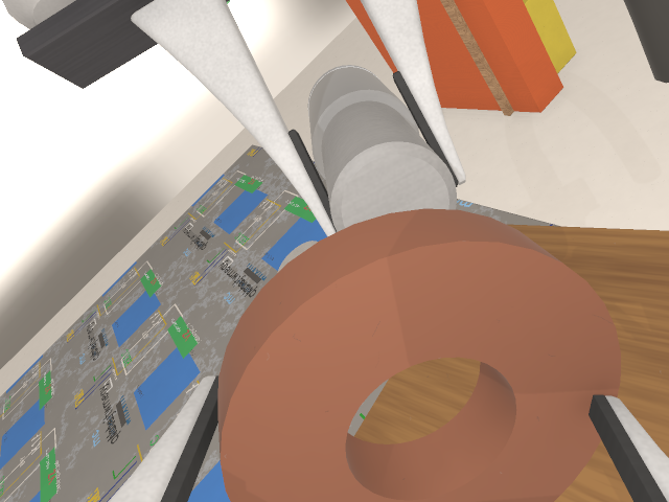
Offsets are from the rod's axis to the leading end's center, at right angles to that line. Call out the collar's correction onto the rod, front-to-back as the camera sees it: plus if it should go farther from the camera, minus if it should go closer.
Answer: -18.8 mm
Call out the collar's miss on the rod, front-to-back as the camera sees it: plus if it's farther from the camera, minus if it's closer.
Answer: +18.8 mm
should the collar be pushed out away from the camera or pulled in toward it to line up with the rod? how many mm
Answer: pulled in toward the camera, 18.8 mm
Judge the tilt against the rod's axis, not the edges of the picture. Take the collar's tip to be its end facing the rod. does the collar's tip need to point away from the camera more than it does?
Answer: yes
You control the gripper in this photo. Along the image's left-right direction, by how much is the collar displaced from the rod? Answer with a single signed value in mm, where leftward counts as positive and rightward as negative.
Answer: +8.7 mm
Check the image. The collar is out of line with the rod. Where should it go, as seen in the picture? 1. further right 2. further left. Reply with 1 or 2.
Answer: 1
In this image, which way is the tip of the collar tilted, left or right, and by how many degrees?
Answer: Left, 9 degrees
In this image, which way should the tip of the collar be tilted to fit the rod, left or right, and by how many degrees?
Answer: Right, 9 degrees
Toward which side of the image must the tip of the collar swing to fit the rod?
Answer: Right
